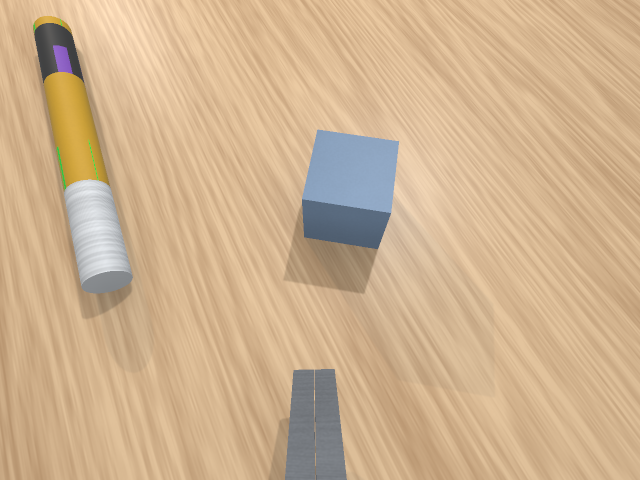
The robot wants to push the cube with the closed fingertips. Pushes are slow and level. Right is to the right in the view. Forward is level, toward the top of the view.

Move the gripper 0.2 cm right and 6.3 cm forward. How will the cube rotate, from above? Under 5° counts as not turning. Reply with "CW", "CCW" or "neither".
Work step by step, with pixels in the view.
The push goes from (314, 400) to (321, 216).
In the view, it goes mostly up.
The center of mass is at (348, 191).
The push's line passes left of the center of mass.
Pushing up, left of the center of mass, turns it clockwise.
Answer: CW

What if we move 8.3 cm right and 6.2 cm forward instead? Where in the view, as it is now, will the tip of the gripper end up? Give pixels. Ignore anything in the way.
(537, 220)
